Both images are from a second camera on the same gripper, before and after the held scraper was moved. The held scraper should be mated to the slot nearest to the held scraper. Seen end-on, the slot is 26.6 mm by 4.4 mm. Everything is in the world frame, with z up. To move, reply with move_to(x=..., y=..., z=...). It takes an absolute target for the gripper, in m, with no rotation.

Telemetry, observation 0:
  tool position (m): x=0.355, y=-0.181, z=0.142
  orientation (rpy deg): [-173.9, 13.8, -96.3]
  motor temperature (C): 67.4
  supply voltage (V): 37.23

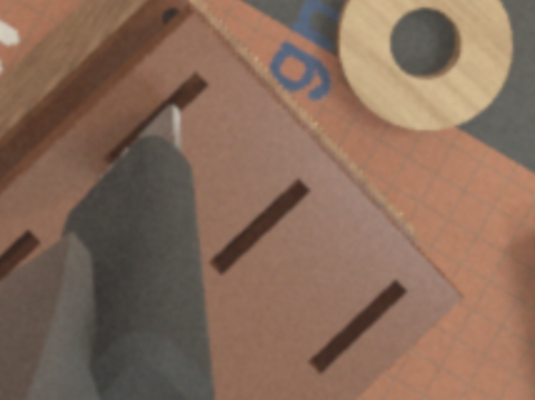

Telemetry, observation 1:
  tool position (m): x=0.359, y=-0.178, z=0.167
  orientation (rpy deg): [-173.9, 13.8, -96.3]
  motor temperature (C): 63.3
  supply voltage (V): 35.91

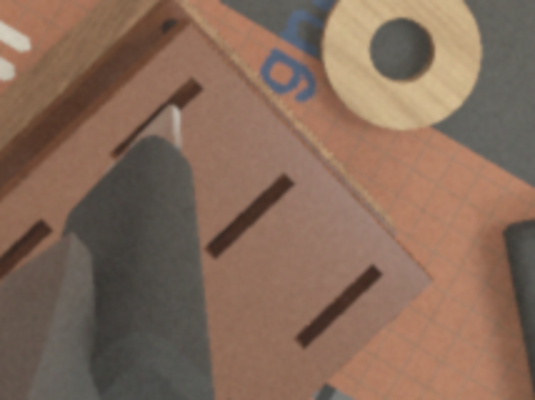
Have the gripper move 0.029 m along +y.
move_to(x=0.359, y=-0.149, z=0.167)
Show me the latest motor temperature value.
63.3 C
